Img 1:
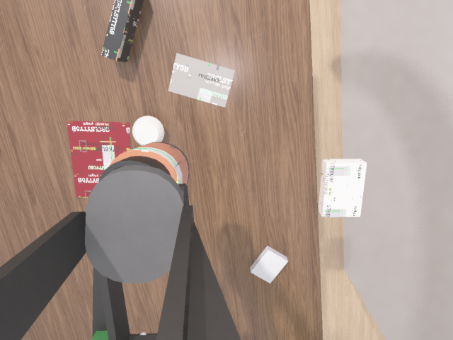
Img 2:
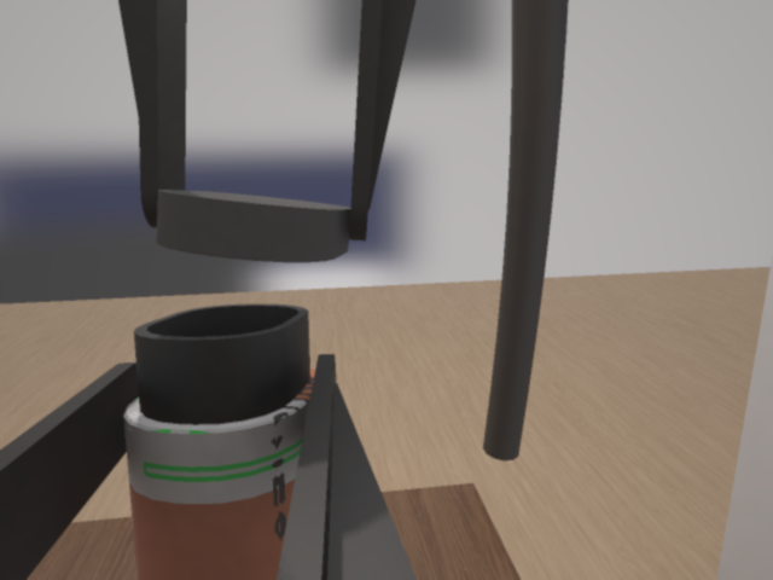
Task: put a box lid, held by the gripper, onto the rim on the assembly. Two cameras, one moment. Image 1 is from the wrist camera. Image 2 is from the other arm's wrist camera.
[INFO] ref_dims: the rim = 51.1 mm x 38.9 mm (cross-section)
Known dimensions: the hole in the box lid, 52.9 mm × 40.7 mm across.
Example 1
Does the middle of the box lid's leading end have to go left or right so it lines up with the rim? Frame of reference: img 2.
Left

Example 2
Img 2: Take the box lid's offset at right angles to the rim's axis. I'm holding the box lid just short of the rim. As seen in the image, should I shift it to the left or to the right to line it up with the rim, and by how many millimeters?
To the left, 9 mm

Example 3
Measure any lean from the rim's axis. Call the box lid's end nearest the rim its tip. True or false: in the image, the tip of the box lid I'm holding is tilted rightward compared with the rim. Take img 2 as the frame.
False

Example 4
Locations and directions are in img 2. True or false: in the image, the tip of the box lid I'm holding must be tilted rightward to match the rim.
True

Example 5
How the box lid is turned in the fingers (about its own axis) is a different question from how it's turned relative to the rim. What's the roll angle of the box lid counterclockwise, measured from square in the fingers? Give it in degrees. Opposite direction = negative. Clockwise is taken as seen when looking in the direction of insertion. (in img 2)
-9.0

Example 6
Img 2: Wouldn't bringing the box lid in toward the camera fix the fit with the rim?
No

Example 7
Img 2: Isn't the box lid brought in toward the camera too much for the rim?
Yes

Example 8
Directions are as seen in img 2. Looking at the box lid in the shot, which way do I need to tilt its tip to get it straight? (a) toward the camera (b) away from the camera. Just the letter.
a
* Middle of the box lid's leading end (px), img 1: [138, 219]
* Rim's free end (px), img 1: [130, 205]
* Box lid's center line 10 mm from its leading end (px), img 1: [135, 227]
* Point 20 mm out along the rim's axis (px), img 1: [118, 216]
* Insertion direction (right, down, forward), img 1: [0.00, -0.17, 0.99]
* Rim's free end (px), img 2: [228, 318]
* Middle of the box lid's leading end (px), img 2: [260, 246]
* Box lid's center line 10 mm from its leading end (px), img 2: [263, 208]
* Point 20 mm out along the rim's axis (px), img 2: [224, 244]
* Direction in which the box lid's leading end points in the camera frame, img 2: [-0.11, 0.98, 0.17]
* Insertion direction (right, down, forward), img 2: [0.01, 0.99, 0.13]
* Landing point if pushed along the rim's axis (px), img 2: [264, 319]
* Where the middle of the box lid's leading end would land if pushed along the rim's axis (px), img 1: [148, 208]
